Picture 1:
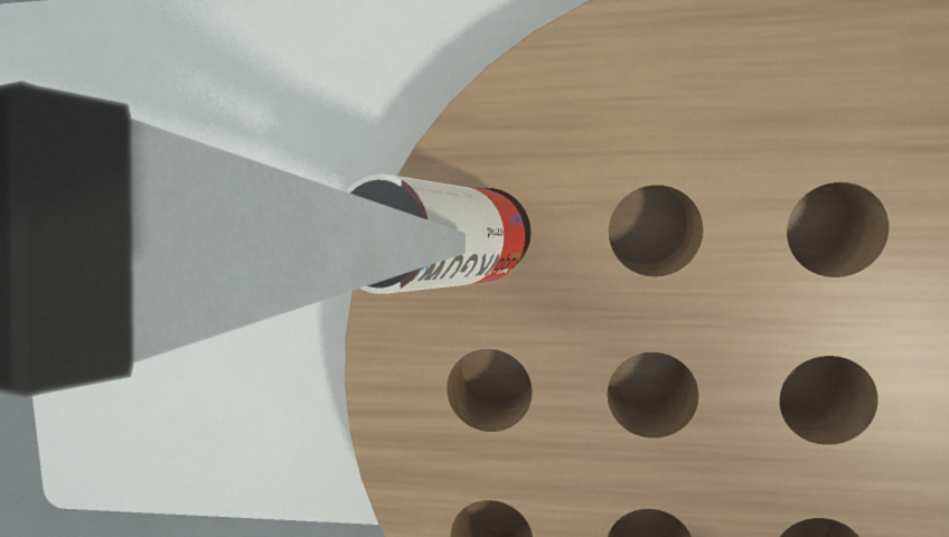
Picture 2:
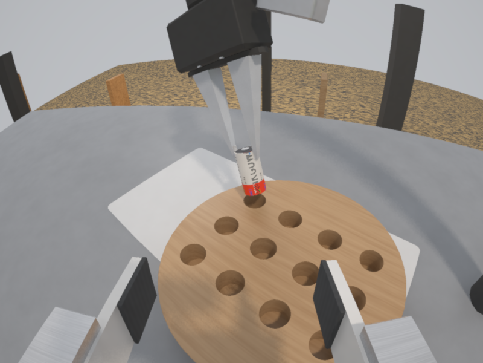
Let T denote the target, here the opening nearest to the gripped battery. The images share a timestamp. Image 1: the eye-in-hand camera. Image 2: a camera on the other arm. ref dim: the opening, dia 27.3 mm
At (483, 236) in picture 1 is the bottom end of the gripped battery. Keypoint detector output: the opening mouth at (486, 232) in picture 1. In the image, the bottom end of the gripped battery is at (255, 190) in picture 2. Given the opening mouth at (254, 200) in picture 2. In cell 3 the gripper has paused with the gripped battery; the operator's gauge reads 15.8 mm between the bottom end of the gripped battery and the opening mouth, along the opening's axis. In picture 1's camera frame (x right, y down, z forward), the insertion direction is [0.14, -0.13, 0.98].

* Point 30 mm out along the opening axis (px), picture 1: (471, 242)
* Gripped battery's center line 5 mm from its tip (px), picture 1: (475, 236)
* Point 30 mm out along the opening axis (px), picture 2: (254, 180)
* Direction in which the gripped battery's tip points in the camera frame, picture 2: [0.23, 0.90, 0.36]
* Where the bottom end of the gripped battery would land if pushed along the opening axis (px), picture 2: (255, 200)
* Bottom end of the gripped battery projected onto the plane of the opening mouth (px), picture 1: (490, 231)

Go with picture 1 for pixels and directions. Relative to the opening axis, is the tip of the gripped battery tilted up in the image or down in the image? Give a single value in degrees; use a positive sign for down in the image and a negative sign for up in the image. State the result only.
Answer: 5.4

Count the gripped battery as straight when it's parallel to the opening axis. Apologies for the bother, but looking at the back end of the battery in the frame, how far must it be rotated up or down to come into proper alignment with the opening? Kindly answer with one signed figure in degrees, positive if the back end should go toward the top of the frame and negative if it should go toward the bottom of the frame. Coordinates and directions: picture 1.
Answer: -5.4°

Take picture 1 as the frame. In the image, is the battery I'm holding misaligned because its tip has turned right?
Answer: Yes

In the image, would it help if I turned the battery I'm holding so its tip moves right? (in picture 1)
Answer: No

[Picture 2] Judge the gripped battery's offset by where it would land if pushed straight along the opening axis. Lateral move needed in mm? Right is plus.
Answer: -0.9 mm

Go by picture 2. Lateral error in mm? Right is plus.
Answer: 0.9 mm

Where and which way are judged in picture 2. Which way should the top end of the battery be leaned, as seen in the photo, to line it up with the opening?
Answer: Right

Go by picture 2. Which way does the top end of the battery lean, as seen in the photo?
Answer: Left
